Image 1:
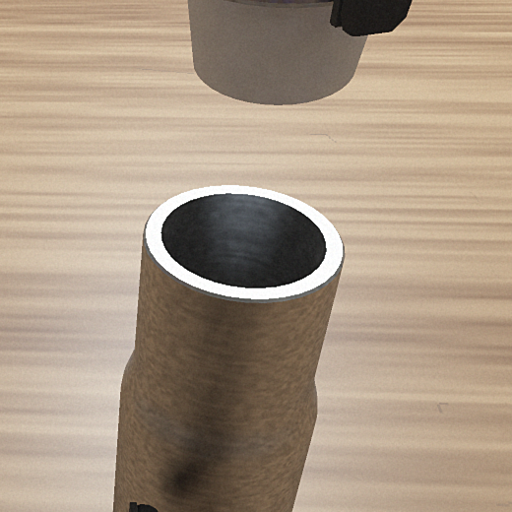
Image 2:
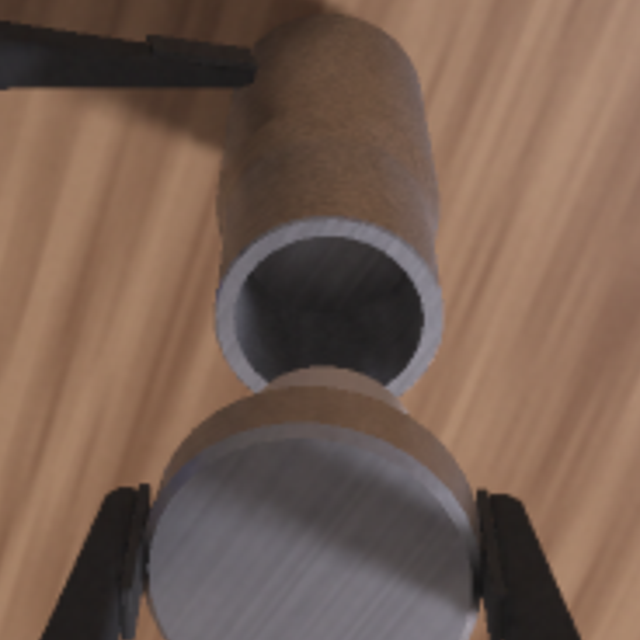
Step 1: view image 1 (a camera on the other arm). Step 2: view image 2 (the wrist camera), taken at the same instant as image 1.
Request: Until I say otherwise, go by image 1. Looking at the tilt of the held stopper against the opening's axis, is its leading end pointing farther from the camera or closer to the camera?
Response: Farther

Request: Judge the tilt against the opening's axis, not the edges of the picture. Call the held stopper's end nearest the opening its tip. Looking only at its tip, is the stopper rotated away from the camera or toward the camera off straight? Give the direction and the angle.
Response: Away from the camera, 6°

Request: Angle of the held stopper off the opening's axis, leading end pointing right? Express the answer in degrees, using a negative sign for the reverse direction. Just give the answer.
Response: 2

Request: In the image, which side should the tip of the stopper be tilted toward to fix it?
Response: Left

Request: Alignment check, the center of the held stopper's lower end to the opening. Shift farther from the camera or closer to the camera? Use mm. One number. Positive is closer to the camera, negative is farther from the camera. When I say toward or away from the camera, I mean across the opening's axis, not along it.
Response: 0

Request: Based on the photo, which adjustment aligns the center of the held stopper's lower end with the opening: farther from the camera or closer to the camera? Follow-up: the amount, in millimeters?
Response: 0 mm
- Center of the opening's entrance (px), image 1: (242, 237)
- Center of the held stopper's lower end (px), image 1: (273, 61)
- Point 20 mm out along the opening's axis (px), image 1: (262, 112)
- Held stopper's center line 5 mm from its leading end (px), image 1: (277, 24)
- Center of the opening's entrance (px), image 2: (328, 321)
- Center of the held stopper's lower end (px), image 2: (326, 450)
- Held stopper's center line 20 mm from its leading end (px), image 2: (311, 559)
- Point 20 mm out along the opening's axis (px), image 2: (329, 411)
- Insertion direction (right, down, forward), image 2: [0.03, -0.37, 0.93]
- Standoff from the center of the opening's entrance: 27 mm
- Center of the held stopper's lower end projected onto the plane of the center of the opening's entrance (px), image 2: (326, 322)
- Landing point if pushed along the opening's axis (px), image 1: (244, 238)

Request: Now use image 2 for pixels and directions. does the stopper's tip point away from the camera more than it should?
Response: yes

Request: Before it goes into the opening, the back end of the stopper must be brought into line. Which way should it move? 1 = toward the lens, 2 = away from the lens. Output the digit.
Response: 2
